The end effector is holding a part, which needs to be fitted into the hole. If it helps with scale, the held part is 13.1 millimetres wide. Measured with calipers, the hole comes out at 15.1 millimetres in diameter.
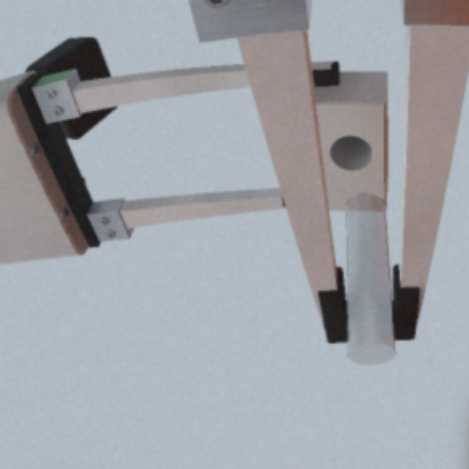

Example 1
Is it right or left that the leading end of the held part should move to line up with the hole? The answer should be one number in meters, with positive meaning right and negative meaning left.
-0.0069
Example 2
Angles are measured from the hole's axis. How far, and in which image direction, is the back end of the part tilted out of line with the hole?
6° to the right
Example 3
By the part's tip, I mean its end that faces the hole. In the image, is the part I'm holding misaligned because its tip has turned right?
No
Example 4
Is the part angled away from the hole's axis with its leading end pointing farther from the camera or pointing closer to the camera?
Closer
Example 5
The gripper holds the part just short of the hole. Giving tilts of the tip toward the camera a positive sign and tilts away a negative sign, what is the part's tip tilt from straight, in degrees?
+8°
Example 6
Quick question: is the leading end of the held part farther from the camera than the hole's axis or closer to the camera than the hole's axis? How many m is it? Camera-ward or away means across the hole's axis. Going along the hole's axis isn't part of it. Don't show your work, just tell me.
0.0038 m farther
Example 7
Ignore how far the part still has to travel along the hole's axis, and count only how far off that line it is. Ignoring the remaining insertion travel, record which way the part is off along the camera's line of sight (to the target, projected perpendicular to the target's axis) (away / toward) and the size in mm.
Away, 3.8 mm
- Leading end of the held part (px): (365, 205)
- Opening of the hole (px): (351, 153)
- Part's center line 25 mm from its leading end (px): (368, 267)
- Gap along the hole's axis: 0.0237 m
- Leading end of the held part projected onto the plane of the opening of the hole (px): (369, 164)
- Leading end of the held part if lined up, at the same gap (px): (345, 193)
